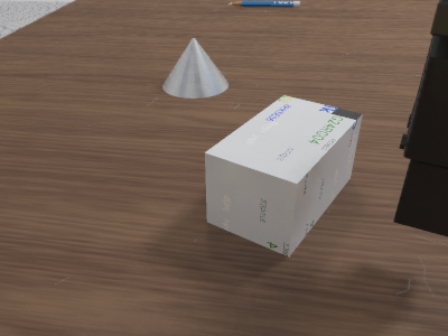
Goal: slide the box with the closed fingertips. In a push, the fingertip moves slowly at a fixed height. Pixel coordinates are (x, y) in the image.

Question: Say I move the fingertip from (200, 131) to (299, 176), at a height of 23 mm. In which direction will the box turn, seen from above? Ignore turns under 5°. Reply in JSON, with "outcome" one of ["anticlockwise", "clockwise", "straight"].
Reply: {"outcome": "anticlockwise"}

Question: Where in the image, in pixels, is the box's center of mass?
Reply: (286, 166)
